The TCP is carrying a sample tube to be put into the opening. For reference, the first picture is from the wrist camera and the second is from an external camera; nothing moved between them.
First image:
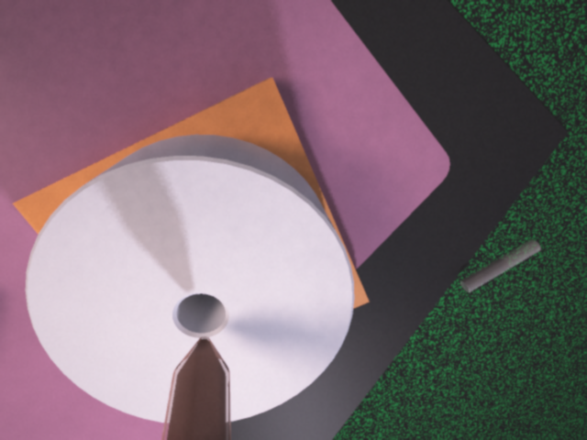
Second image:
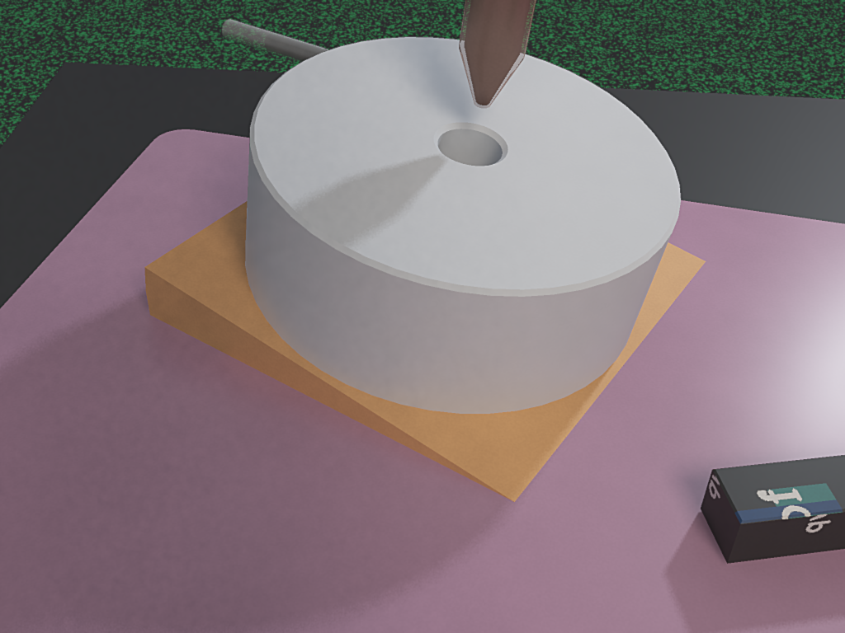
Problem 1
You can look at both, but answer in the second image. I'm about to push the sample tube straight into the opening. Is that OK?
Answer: Not yet. Swing the sample tube's rear end 2° right and 3° closer to the camera, pivoting on its leading end. Shift the sample tube 0.8 mm left and 4.2 mm closer to the camera. Then guide it straight in.
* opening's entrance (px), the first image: (200, 316)
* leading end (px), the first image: (204, 341)
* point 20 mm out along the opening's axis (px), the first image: (194, 349)
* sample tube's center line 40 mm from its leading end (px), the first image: (197, 433)
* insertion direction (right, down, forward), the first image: [-0.10, -0.38, 0.92]
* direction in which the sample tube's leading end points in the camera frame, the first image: [-0.17, -0.38, 0.91]
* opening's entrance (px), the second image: (470, 143)
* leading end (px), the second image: (482, 104)
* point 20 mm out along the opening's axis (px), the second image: (482, 89)
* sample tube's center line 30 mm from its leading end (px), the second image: (498, 13)
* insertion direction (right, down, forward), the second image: [-0.15, 0.72, 0.68]
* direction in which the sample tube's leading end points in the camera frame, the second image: [-0.12, 0.76, 0.64]
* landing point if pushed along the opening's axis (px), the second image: (474, 137)
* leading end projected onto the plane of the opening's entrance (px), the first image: (207, 321)
